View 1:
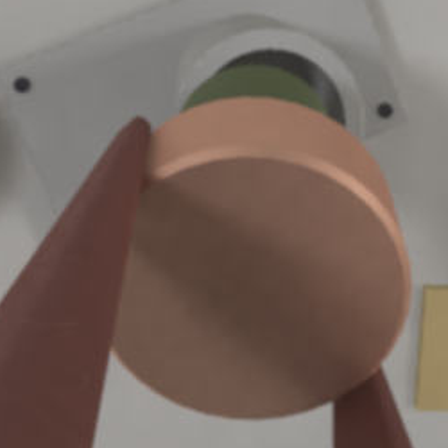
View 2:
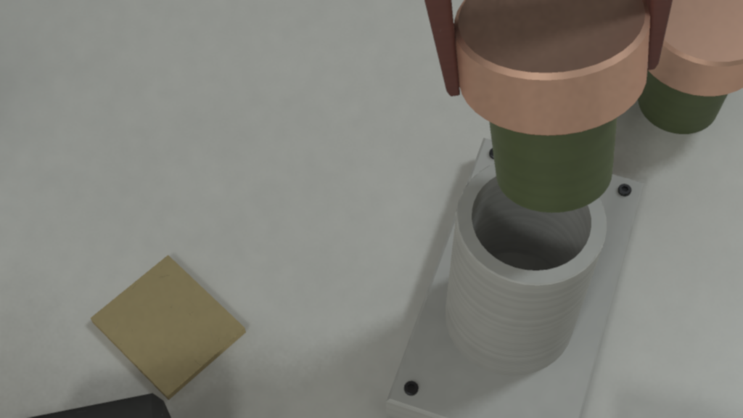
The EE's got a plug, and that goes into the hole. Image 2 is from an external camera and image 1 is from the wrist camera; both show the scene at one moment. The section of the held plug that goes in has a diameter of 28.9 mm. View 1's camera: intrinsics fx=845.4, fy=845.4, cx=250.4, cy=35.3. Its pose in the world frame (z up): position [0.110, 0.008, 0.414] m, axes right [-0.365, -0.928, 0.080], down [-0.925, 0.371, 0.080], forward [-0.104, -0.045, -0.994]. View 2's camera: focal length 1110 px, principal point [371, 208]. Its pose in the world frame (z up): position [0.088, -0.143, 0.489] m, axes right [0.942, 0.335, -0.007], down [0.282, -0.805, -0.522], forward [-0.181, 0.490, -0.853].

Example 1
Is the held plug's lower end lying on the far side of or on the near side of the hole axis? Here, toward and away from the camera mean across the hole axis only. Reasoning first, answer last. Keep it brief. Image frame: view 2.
View 2: tip at [553, 171], hole at [531, 218]
View 1: tip at [254, 137], hole at [270, 124]
Let g be the gap along the axis, d the offset away from view 2's camera, and s the offset to the right in view 2
s ≈ 2.7 mm
In view 2 it looks 11.8 mm out along the axis: 0.53 g + 0.85 d - 0.01 s = 11.8
In view 1 it looks -3.6 mm across the axis (right is positive): -1.0 d + 0.06 s = -3.6
Solving: g = 16.3 mm, d = 3.8 mm
So: Far side

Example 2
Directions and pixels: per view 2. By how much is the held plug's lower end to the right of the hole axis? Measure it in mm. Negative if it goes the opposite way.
2.7

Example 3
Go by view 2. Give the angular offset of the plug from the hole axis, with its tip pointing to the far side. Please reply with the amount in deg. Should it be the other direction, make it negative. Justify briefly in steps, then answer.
If it were straight, the plug would be seen about 34° from end-on
It's seen about 46° from end-on
Its rear end leans 46 - 34 = 12° to the far side, so its tip points to the near side
So: -12

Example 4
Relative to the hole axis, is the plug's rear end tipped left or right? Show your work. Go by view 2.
Tip at [553, 171]
30 mm back along its center line: [551, 71]
If it were straight, that would be at [572, 94]
The difference has a component of 25.6 px left
At about 4.69 px/mm, that's 25.6 / 4.69 = 5.5 mm
Its rear end leans asin(5.5 / 30) = 11° that way, so its tip points right
So: Left
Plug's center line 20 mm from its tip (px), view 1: [252, 195]
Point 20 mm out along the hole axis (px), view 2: [541, 173]
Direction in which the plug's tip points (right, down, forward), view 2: [0.13, 0.70, 0.70]
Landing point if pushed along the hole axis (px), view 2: [545, 208]
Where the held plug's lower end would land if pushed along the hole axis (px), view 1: [247, 120]

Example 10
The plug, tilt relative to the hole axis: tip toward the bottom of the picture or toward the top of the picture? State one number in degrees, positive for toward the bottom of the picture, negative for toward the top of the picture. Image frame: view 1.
-14
